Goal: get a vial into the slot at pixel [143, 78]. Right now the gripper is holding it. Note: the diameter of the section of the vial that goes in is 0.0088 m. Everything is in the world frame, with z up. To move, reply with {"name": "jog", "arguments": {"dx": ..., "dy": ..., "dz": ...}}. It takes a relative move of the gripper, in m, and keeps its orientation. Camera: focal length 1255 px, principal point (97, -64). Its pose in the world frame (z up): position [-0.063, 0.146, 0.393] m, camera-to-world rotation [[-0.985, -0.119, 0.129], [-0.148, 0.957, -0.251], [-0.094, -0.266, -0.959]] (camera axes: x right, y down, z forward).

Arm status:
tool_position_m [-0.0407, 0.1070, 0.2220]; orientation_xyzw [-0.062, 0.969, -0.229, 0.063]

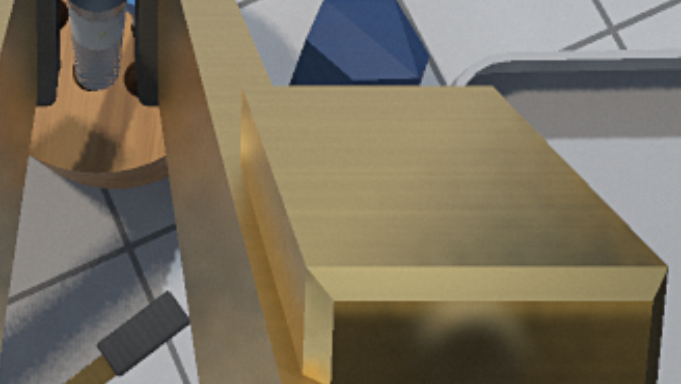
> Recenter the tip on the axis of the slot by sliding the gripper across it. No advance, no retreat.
{"name": "jog", "arguments": {"dx": -0.0024, "dy": -0.0125, "dz": 0.0000}}

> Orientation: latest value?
[-0.062, 0.969, -0.229, 0.063]
